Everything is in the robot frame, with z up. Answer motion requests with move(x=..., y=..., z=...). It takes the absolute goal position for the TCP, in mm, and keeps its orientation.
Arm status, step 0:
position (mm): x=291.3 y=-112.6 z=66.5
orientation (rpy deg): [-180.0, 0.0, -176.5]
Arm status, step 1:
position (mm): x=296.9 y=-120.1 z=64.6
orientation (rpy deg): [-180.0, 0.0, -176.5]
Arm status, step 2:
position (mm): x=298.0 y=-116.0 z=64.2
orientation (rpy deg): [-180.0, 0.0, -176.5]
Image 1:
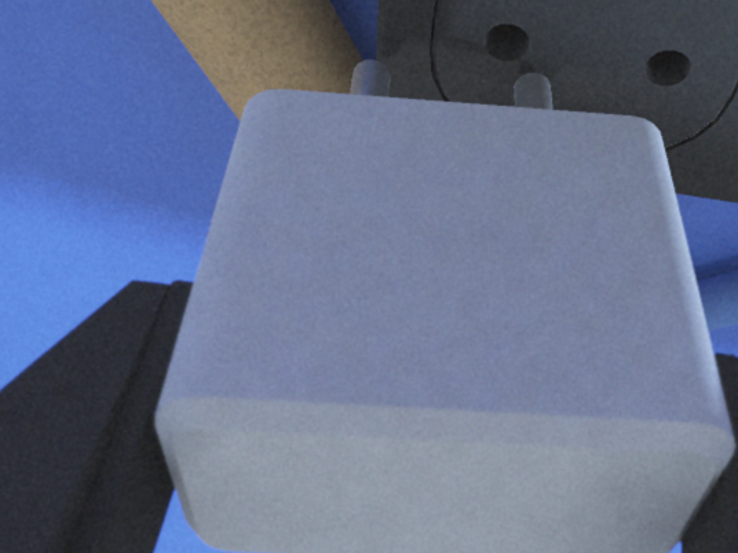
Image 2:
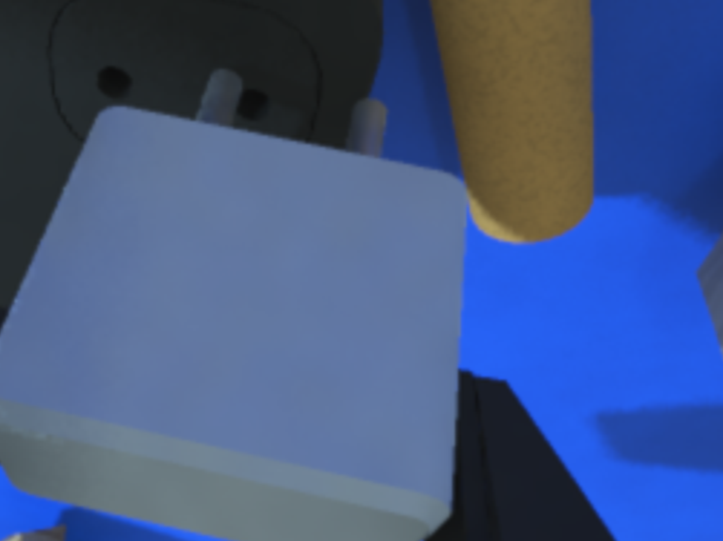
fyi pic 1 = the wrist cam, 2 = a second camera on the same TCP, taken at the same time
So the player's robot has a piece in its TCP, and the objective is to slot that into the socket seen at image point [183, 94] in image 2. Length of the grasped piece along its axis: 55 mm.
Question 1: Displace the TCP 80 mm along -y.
move(x=298.0, y=-196.0, z=64.2)
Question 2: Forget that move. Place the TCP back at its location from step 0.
move(x=291.3, y=-112.6, z=66.5)
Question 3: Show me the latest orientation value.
[-180.0, 0.0, -176.5]
